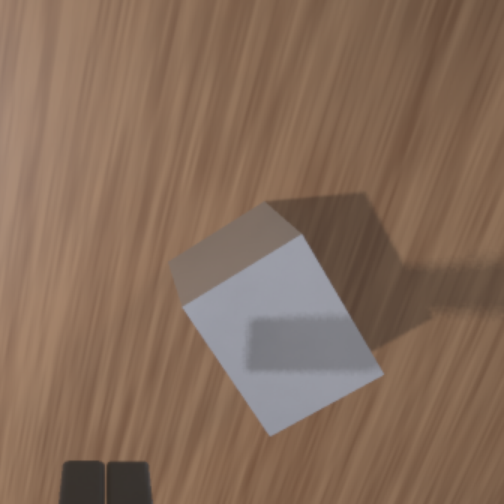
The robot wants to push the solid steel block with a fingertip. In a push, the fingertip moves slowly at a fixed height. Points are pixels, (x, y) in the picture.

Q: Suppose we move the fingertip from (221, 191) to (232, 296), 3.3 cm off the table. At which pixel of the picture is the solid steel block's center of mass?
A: (266, 313)

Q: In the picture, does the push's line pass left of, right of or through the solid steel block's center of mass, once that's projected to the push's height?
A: Left of it

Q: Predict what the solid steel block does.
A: It slides, and turns counterclockwise by about 10° (seen from above).
